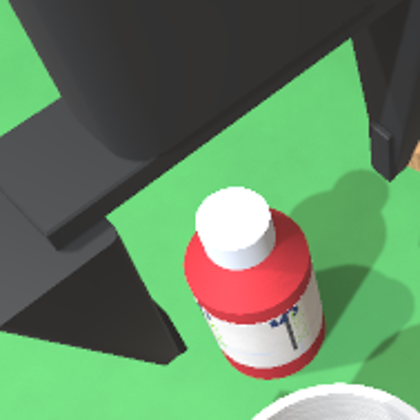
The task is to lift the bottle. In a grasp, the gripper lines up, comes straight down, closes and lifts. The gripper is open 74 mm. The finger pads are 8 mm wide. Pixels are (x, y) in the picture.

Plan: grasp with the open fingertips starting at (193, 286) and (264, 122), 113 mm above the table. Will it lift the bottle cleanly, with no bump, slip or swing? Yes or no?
No
